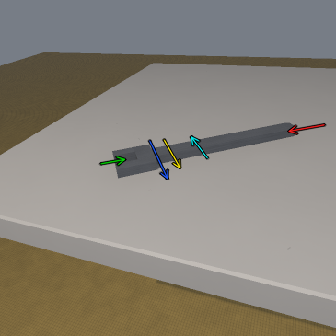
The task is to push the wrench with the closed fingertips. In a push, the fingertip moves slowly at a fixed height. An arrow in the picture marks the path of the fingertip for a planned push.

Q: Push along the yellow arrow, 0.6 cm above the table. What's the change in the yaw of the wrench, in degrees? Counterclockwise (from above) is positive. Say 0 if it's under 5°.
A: 25
